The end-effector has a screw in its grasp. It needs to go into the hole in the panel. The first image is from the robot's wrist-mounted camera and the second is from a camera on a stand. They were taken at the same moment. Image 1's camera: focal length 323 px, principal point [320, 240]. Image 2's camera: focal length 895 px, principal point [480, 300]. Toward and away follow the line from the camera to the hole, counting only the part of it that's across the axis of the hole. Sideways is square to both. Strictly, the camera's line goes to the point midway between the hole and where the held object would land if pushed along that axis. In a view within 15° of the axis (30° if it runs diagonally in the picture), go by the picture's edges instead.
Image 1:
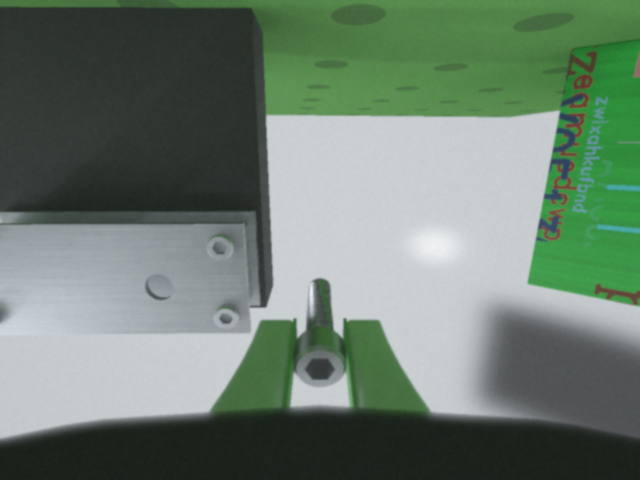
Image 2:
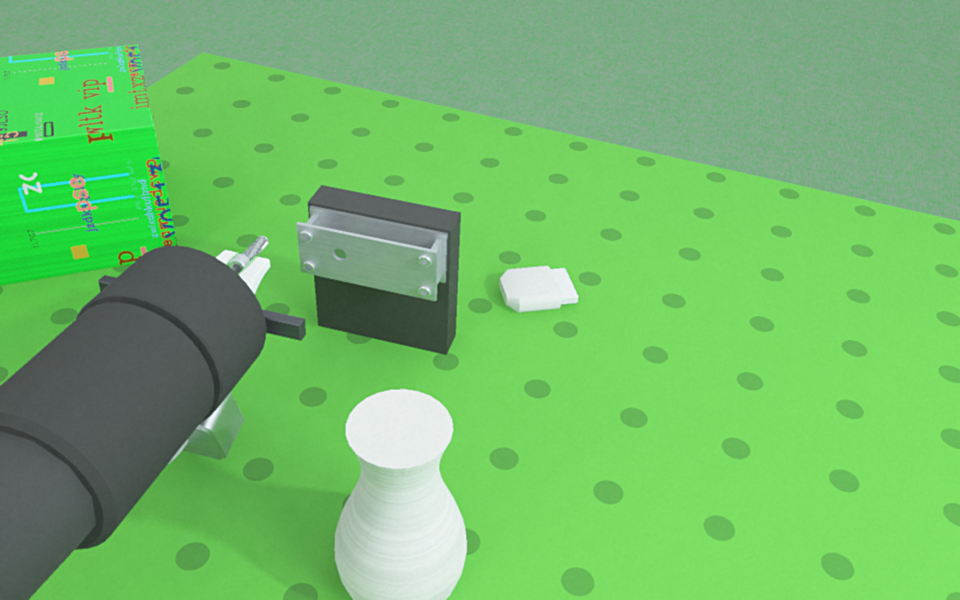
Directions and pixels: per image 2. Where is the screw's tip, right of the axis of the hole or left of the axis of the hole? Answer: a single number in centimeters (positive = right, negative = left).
-3.45
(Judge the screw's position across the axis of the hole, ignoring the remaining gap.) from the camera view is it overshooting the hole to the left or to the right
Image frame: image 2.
to the left
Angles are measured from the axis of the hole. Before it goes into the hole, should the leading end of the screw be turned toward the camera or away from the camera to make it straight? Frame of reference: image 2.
toward
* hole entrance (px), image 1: [159, 287]
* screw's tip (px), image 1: [319, 287]
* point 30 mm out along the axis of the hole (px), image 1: [75, 361]
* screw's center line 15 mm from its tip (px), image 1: [319, 323]
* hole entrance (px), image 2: [339, 254]
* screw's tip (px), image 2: [263, 240]
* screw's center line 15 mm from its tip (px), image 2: [249, 254]
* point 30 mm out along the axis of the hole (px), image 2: [315, 289]
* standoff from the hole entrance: 0.13 cm
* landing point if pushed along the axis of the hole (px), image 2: [264, 239]
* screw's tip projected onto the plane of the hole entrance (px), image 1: [319, 285]
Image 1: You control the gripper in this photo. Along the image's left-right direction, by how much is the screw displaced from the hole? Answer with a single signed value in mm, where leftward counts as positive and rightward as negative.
-35.6 mm
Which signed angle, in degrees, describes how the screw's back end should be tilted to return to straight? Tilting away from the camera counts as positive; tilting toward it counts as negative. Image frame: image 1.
-4.8°
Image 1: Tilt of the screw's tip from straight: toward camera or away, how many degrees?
Toward, 4.8°
